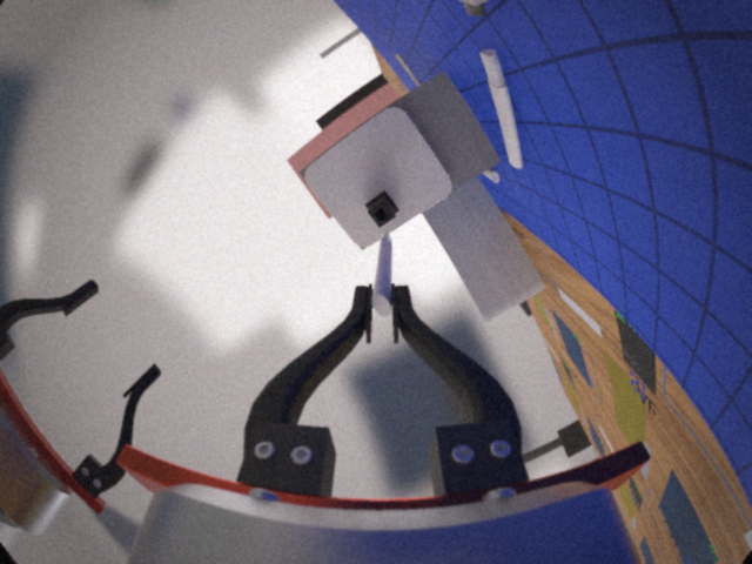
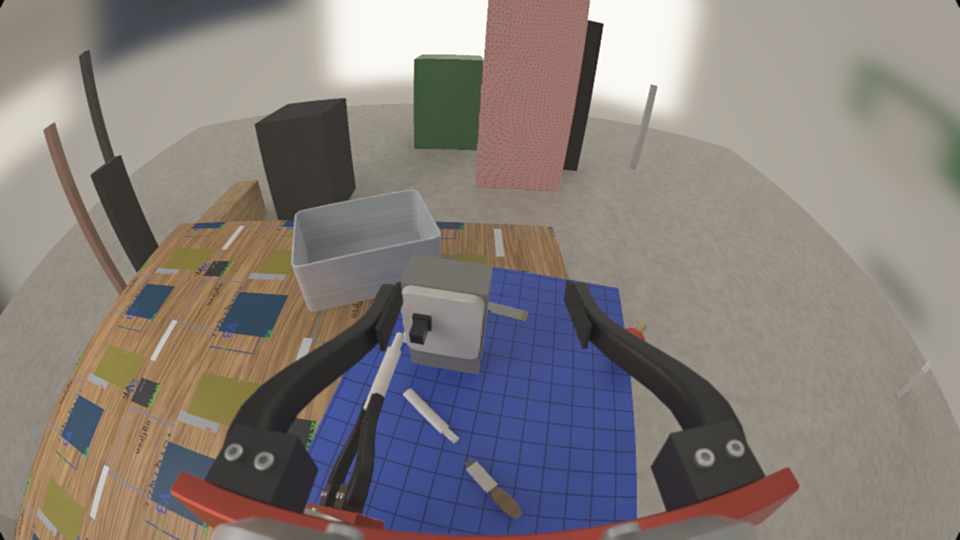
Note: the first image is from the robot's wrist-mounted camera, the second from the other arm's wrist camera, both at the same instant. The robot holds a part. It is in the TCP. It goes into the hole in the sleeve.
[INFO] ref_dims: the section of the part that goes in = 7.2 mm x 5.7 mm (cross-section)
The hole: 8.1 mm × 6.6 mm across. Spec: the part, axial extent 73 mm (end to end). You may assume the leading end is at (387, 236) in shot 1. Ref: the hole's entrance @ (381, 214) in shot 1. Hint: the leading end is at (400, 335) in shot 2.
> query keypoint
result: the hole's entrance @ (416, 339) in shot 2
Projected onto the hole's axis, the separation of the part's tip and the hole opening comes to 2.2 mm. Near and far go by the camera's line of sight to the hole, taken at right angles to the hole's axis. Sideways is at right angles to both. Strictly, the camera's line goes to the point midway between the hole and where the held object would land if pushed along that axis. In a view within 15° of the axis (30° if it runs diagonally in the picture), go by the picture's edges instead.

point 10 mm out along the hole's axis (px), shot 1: (381, 219)
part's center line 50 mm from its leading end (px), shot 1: (383, 276)
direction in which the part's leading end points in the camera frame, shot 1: [0.06, -0.48, 0.88]
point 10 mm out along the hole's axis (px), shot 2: (413, 348)
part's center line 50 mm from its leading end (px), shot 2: (380, 384)
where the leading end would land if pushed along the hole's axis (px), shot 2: (401, 333)
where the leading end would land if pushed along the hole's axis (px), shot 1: (387, 235)
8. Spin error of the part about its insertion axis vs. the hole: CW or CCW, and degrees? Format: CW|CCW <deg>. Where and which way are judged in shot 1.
CW 11
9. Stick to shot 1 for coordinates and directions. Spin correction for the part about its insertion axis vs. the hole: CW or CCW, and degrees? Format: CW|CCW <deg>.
CCW 11
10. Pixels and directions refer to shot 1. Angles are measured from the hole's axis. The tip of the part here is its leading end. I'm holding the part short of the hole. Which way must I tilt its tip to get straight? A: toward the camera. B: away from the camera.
B
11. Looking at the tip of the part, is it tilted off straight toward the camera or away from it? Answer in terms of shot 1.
Toward
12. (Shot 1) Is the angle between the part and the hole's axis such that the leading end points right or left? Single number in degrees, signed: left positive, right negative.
-2
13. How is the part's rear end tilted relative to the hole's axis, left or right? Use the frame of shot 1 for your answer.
left
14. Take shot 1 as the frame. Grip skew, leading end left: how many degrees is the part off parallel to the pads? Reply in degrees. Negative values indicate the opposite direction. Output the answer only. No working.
-3
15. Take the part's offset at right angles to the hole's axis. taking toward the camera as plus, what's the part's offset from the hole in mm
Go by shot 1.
-13.0 mm
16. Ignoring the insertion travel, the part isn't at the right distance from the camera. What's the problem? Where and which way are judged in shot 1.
It's too far from the camera.
